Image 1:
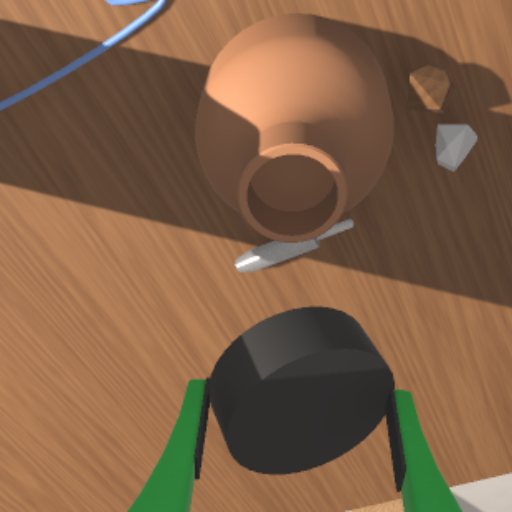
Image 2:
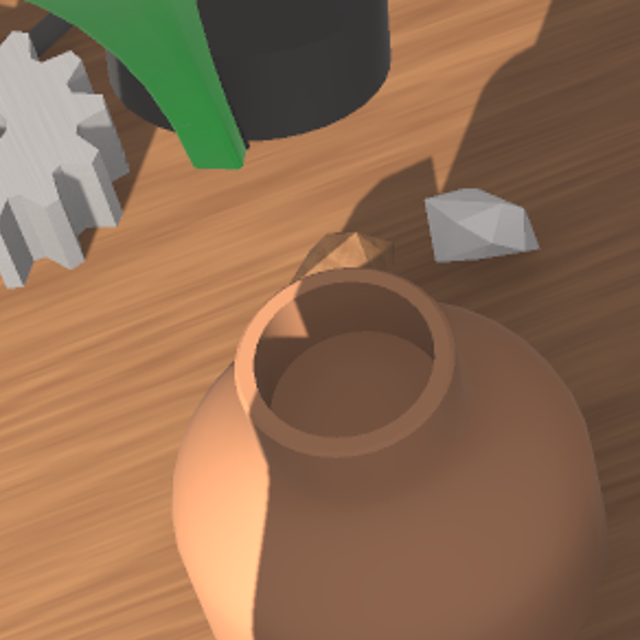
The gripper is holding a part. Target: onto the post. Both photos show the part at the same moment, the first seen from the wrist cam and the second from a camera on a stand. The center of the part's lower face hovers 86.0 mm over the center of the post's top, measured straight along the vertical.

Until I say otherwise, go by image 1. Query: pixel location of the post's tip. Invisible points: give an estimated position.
[292, 196]
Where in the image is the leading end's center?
[288, 372]
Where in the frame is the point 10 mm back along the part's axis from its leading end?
[304, 401]
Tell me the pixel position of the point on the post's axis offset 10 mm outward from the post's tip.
[291, 212]
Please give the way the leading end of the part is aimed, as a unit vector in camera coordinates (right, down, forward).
[-0.30, -0.67, 0.68]
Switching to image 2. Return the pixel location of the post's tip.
[344, 358]
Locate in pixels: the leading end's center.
[250, 63]
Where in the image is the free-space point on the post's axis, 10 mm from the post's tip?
[334, 328]
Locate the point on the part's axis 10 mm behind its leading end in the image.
[245, 6]
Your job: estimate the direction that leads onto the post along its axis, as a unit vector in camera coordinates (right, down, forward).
[0.01, 0.46, 0.89]
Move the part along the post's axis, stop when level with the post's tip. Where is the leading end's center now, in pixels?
[342, 359]
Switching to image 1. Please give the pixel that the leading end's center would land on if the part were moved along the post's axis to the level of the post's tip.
[291, 196]
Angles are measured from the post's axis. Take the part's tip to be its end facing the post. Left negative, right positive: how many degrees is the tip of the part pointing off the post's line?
-21.8°
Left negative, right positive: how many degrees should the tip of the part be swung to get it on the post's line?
21.8°
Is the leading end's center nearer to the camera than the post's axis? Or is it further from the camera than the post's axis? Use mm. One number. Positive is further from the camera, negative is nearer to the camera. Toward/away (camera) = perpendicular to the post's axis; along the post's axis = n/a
0
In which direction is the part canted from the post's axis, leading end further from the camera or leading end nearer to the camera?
nearer
